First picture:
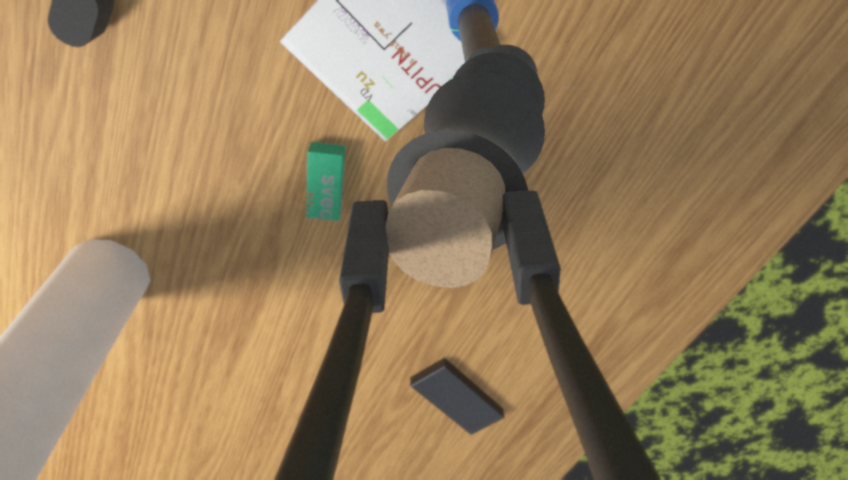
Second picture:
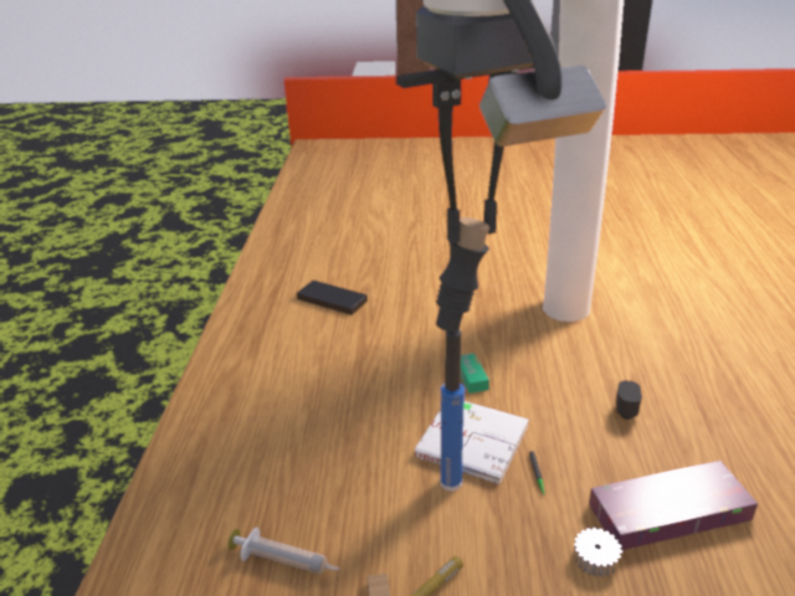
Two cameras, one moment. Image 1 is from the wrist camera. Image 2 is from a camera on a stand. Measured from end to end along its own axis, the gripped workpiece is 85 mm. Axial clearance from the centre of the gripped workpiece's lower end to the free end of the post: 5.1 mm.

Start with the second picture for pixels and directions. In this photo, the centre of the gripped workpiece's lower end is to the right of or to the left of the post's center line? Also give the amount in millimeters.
Left, 4.8 mm
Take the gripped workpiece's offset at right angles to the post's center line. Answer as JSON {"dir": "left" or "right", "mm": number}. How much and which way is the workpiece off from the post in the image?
{"dir": "left", "mm": 4.8}
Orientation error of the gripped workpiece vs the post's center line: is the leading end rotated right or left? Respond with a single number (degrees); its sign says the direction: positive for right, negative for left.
-13
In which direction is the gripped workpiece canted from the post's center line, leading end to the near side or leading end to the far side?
Near side
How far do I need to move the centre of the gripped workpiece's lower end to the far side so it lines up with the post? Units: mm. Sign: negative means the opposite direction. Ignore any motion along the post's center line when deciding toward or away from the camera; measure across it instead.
2.1
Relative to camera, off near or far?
Near
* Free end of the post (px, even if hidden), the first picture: [487, 69]
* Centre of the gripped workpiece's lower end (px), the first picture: [505, 75]
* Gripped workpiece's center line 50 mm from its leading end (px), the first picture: [473, 154]
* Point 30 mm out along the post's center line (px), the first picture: [497, 107]
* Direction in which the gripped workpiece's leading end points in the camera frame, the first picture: [0.26, -0.59, 0.77]
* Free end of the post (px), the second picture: [453, 330]
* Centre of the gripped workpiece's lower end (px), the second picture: [447, 326]
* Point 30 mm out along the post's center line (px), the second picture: [453, 297]
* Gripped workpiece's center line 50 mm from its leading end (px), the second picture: [462, 267]
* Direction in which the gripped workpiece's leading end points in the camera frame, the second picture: [-0.20, 0.90, 0.40]
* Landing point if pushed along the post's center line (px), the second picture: [447, 331]
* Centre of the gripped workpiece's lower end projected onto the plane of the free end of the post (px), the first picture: [503, 70]
